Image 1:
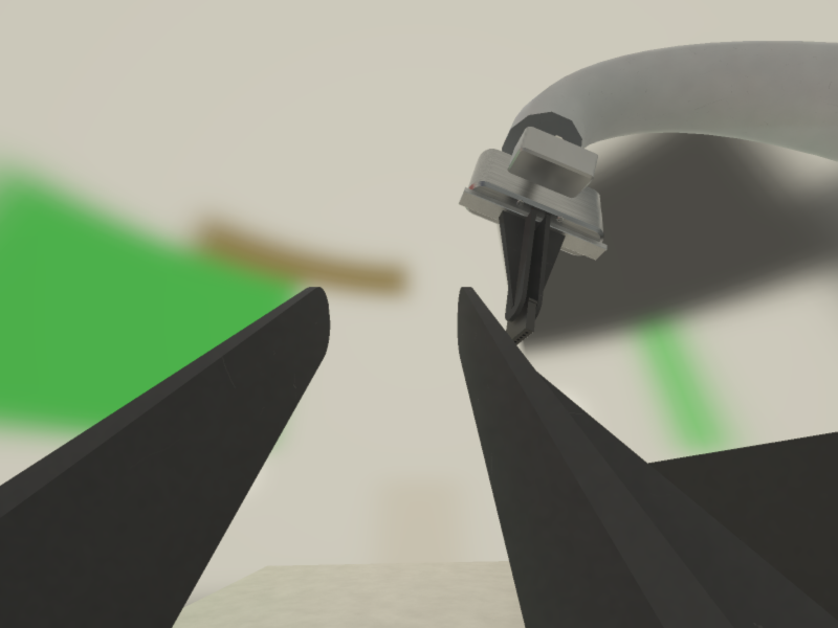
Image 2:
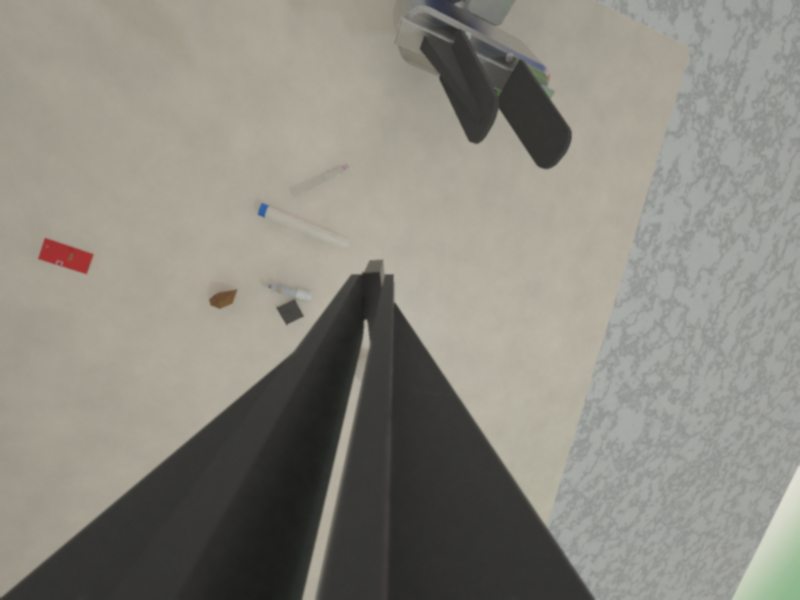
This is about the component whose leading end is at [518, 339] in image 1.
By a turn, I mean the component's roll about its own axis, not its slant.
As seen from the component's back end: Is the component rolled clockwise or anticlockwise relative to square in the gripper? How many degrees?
4.2 deg anticlockwise
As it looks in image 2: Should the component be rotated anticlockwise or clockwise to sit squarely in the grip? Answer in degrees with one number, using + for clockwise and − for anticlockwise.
4.2
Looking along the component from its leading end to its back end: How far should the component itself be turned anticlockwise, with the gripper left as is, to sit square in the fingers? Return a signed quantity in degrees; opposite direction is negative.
4.2
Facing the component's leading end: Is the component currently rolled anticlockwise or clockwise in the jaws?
clockwise
